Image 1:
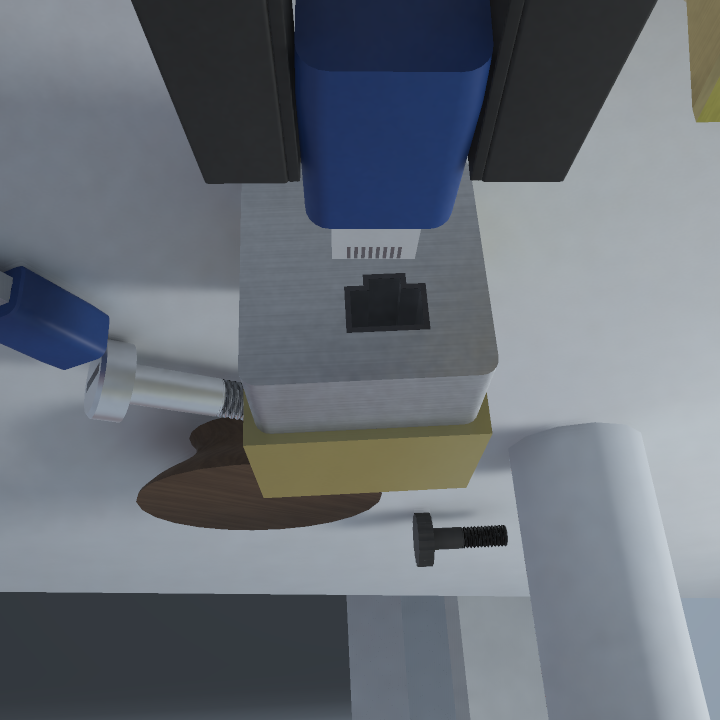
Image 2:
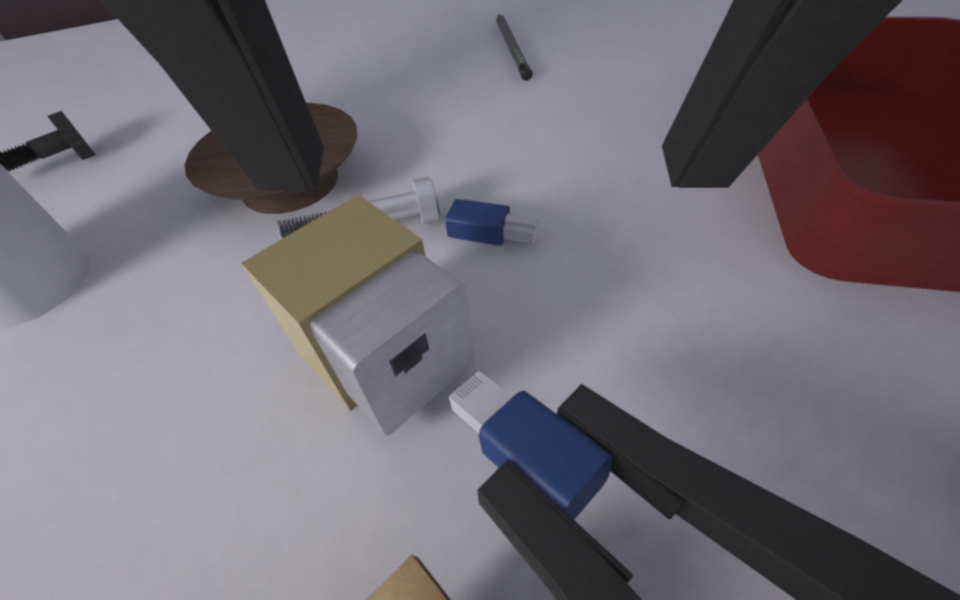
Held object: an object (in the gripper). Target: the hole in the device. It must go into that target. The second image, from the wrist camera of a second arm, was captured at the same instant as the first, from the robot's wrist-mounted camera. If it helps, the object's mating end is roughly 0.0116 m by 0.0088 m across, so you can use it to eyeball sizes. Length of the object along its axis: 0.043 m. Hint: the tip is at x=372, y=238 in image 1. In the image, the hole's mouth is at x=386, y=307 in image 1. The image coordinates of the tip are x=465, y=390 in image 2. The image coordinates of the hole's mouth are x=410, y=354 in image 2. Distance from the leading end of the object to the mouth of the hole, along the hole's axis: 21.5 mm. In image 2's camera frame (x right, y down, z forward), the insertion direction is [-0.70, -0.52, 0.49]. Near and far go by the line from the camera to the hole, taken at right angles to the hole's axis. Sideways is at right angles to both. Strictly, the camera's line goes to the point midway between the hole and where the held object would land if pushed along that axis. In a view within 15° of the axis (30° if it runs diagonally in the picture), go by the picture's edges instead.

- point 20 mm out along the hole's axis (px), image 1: x=392, y=238
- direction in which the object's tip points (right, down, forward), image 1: [-0.03, 0.32, 0.95]
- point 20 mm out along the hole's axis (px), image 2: x=454, y=395
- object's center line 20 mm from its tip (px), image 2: x=516, y=432
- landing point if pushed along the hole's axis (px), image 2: x=416, y=347
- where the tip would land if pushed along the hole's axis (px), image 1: x=369, y=313
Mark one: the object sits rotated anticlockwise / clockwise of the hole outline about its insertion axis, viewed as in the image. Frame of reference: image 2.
clockwise
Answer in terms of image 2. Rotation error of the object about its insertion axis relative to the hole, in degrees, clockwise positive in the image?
+2.3
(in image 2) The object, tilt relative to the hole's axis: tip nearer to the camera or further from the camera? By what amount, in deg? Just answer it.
further, 7.1°
